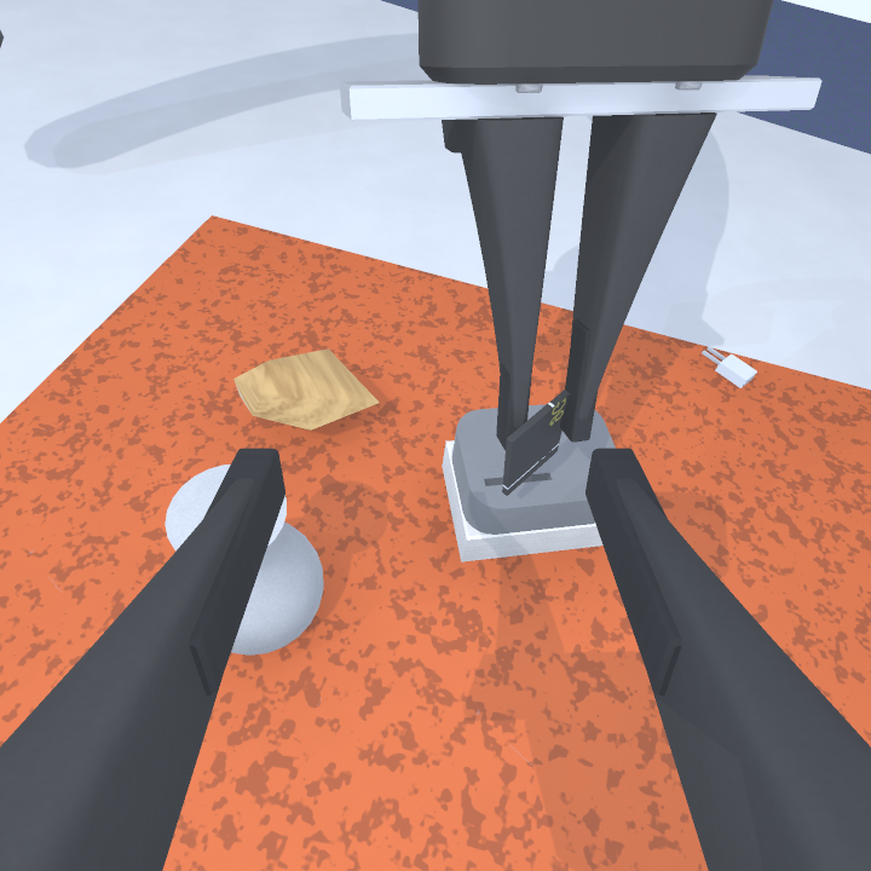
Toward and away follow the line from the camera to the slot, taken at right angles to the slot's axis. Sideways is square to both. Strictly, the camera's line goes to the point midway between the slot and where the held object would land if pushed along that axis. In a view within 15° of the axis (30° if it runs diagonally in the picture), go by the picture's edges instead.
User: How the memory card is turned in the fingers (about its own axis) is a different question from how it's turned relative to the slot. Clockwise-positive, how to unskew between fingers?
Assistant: +30°
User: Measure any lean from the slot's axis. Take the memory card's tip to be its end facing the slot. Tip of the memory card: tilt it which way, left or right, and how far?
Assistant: 6° to the left
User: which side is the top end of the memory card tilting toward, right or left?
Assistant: left
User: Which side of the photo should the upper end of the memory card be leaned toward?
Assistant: The right.
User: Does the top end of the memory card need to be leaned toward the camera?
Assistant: No
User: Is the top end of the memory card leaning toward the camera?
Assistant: Yes
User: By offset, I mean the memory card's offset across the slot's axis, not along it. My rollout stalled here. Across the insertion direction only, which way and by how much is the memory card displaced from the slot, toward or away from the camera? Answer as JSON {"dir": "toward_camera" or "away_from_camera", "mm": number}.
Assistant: {"dir": "toward_camera", "mm": 10.4}
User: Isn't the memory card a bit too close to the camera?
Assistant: Yes
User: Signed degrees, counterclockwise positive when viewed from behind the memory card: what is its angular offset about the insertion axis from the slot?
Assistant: +33
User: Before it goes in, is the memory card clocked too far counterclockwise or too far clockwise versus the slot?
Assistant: counterclockwise
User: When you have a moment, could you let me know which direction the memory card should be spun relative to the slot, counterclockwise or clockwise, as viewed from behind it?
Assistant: Clockwise
